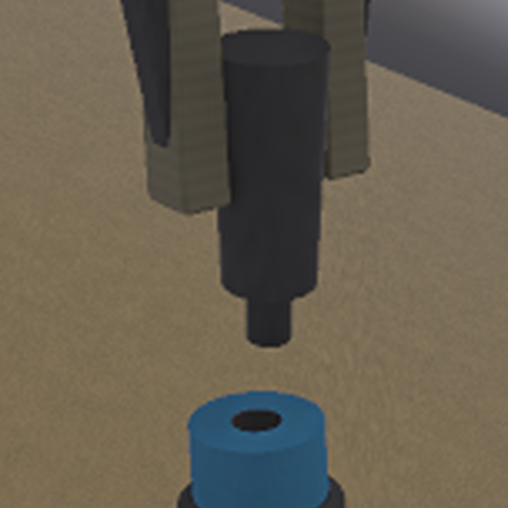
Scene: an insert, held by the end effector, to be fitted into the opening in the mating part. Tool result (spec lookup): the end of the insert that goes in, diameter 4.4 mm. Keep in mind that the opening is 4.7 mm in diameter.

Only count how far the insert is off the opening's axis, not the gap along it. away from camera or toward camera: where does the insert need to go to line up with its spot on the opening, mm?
toward camera, 3.7 mm
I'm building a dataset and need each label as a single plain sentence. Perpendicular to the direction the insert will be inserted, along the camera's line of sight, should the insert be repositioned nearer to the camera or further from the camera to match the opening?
It should be repositioned nearer to the camera.
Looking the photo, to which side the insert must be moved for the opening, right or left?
Left
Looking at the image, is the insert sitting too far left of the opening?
No
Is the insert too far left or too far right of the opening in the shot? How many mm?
Right, 1.6 mm
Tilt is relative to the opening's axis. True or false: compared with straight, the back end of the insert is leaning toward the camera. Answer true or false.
true
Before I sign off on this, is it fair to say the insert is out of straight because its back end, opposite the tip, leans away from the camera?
No
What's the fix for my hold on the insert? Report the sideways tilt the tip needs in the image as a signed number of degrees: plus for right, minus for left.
3.0°
